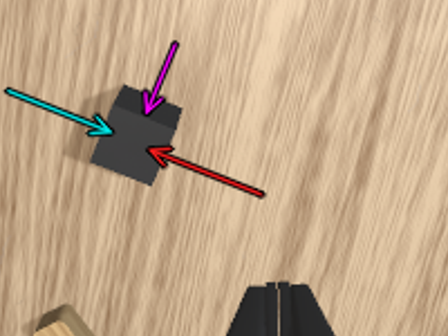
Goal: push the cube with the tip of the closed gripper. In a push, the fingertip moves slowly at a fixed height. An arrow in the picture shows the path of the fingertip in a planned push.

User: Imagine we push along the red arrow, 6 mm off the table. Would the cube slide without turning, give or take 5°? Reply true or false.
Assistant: false
